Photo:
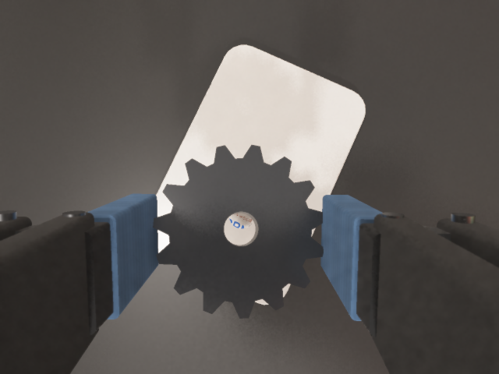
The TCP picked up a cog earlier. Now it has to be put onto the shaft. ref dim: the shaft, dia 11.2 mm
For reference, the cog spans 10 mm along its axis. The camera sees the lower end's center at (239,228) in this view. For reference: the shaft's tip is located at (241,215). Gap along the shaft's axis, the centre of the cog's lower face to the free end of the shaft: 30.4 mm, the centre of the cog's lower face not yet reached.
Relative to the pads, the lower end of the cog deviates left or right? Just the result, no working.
left
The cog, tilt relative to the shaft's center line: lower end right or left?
left
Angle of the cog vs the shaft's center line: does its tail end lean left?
no
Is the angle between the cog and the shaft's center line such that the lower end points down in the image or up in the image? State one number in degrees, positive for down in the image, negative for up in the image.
0
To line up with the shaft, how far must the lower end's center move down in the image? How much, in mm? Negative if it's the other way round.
-6
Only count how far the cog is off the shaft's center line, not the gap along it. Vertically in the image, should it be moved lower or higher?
Higher
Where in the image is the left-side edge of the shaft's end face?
(231,215)
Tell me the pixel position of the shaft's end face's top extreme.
(241,206)
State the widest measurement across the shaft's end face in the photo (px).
19 px
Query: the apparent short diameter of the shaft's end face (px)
19 px
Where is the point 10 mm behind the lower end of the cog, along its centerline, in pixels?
(241,228)
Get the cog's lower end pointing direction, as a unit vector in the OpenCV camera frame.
[-0.08, 0.11, 0.99]
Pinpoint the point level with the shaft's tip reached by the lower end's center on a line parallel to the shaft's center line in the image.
(241,228)
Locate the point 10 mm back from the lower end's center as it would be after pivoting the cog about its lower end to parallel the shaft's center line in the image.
(238,229)
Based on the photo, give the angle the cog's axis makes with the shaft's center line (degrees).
5°
